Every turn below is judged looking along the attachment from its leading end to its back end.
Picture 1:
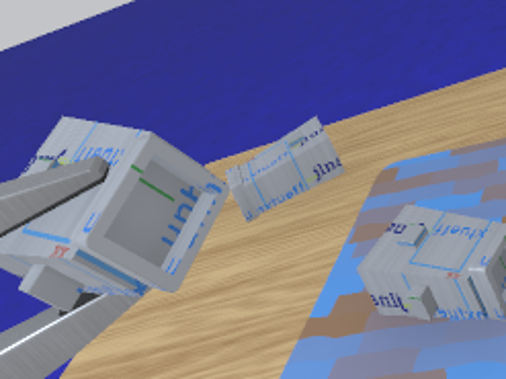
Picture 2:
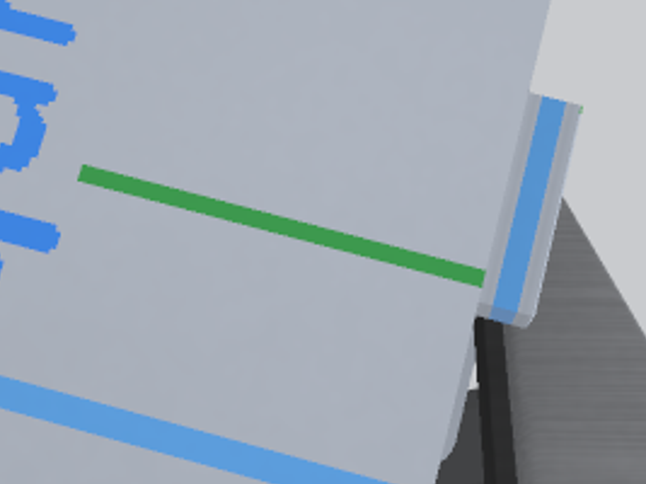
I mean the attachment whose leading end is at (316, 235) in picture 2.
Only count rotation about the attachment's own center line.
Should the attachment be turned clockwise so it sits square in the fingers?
Yes
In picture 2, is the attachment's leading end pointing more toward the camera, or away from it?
Away
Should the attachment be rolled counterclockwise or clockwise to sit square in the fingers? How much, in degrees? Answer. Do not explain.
14 deg clockwise
